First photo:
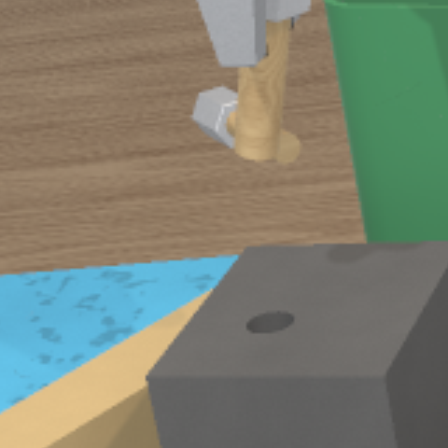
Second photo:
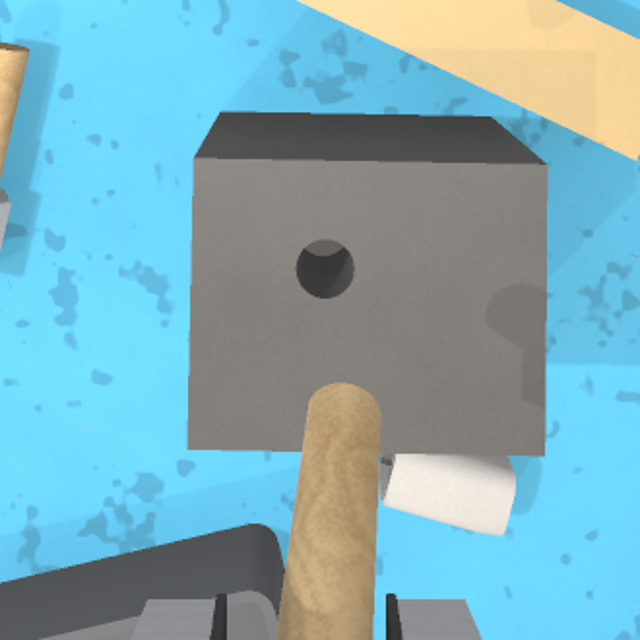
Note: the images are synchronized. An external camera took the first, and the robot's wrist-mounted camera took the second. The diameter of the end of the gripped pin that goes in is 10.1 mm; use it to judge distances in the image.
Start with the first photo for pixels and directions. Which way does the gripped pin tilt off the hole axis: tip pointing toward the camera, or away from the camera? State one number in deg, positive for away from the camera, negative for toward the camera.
+13

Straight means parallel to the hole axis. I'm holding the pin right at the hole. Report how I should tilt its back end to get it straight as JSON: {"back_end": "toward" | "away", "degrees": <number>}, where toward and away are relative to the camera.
{"back_end": "away", "degrees": 13}

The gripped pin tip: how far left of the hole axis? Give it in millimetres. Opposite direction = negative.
-4.3

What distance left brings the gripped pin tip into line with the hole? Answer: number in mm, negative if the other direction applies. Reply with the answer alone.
+4.3

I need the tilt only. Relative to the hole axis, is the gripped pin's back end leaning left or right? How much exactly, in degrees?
right, 13°

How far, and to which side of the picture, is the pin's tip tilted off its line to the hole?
13° to the left

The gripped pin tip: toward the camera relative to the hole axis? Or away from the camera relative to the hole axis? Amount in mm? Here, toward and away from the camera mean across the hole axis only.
away, 0.1 mm

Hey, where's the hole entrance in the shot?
(270, 322)

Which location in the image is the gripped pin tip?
(256, 148)

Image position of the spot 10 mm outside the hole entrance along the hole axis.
(262, 281)

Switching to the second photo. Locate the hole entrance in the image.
(325, 269)

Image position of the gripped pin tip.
(344, 412)

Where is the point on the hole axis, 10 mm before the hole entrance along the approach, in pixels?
(326, 290)

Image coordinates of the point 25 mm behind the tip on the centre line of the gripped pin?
(327, 605)

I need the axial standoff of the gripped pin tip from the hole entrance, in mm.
41.2 mm

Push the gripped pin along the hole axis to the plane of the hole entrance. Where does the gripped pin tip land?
(334, 290)

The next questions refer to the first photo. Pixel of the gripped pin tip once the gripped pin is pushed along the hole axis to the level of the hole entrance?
(289, 318)
